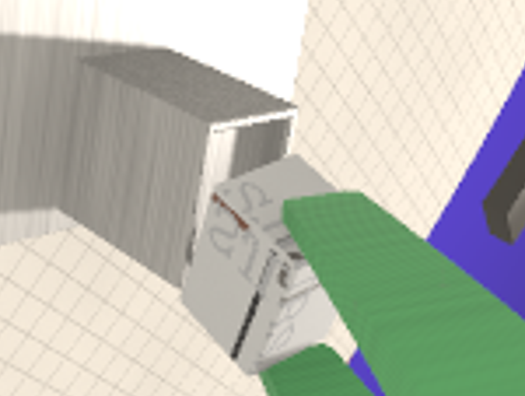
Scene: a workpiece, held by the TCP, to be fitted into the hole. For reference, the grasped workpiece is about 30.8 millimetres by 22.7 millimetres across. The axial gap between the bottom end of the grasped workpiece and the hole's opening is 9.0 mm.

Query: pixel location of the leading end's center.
[235, 226]

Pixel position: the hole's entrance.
[241, 197]

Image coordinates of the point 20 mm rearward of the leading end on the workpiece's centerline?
[300, 291]

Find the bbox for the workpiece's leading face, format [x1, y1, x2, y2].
[180, 155, 290, 294]

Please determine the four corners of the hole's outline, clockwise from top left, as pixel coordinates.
[216, 134], [289, 120], [262, 254], [190, 276]

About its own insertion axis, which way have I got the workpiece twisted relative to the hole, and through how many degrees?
Counterclockwise, through 9 degrees.

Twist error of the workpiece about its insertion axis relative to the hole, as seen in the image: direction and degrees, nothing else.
counterclockwise 9°

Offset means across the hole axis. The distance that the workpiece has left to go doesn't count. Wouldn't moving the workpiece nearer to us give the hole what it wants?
No

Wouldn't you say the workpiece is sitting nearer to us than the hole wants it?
Yes

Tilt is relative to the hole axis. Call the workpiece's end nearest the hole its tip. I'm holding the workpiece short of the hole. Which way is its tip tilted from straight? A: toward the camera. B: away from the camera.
A

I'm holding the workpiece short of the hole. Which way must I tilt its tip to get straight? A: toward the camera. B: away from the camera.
B

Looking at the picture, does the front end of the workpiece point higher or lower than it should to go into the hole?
higher

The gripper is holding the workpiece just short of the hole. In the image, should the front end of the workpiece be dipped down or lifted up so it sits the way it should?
down
